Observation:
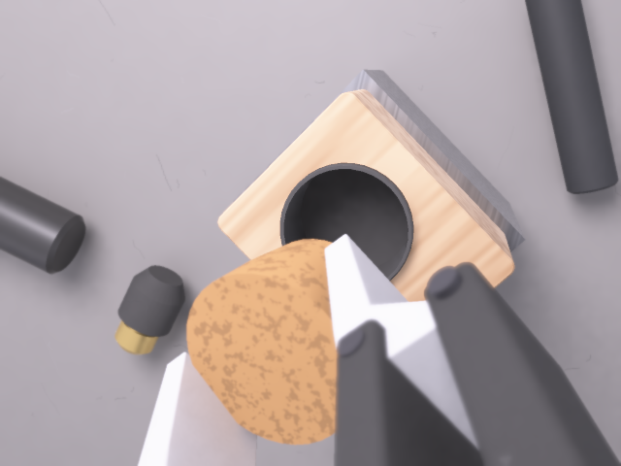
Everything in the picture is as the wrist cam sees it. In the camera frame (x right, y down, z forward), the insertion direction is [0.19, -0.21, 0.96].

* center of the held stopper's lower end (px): [323, 304]
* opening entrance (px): [345, 231]
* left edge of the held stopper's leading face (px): [261, 292]
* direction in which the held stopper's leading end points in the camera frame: [0.44, -0.36, 0.82]
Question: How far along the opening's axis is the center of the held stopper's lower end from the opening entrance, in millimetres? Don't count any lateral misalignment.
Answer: Hard to tell from nearly end-on: about 38 to 59 mm. A look from the side would settle it.
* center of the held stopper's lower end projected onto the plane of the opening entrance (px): [352, 251]
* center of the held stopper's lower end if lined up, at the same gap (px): [312, 279]
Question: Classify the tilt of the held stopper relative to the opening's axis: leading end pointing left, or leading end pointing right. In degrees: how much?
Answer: right, 16°
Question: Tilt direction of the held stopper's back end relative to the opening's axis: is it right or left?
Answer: left
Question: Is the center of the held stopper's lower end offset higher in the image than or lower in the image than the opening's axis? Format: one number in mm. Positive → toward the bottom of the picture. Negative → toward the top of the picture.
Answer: 5.4
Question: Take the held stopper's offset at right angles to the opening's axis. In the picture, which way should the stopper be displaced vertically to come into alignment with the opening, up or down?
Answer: Up
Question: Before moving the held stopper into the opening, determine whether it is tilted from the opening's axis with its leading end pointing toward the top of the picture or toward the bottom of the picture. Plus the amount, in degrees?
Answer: up, 10°
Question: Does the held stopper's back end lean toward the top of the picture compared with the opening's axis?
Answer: no
